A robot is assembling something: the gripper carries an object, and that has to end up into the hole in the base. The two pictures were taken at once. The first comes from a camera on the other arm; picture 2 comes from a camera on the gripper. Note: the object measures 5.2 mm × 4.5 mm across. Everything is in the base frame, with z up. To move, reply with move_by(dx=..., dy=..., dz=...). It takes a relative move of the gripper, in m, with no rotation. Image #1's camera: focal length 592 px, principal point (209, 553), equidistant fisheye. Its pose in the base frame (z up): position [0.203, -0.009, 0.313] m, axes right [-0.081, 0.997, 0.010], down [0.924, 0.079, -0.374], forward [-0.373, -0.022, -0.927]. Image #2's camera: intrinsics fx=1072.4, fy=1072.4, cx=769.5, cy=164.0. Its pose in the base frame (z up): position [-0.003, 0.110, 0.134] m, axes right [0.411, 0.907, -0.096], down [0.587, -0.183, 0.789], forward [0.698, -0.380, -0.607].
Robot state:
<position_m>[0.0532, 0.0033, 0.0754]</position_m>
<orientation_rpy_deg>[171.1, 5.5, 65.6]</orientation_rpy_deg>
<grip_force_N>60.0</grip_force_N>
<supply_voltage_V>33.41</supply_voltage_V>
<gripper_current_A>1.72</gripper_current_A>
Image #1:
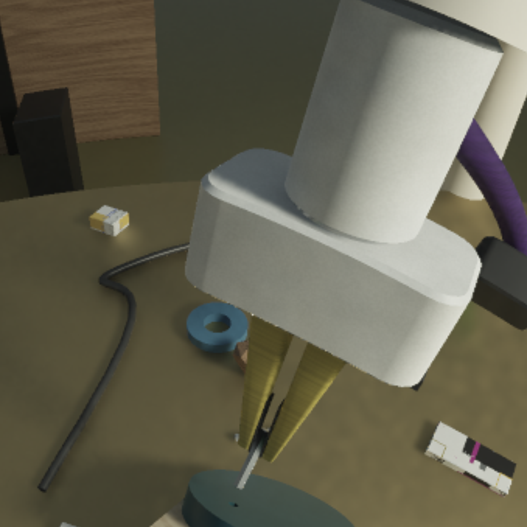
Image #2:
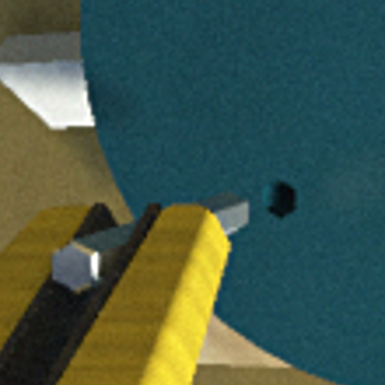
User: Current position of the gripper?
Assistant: [0.0532, 0.0033, 0.0754]
